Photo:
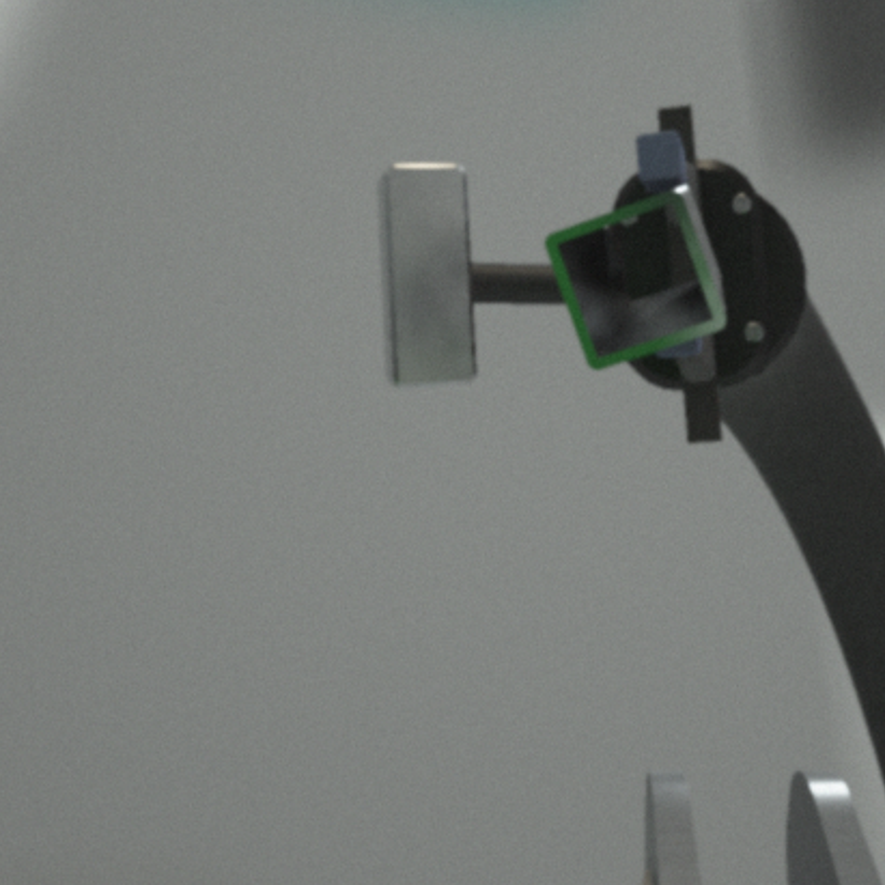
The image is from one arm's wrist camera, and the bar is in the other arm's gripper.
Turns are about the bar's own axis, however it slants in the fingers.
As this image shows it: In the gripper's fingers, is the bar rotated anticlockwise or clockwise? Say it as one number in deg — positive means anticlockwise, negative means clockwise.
14
